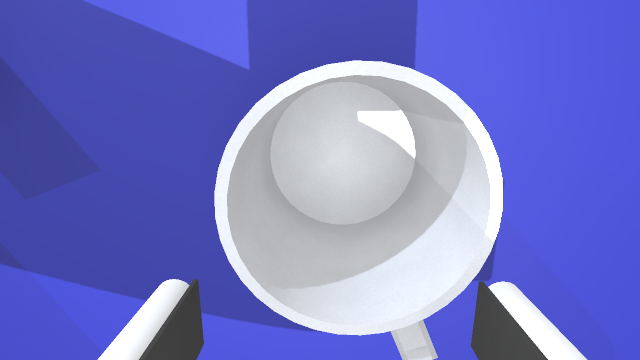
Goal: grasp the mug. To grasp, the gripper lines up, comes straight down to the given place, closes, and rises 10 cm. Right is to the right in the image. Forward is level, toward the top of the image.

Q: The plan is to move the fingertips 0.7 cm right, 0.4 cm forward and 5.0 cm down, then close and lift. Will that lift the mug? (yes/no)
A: yes
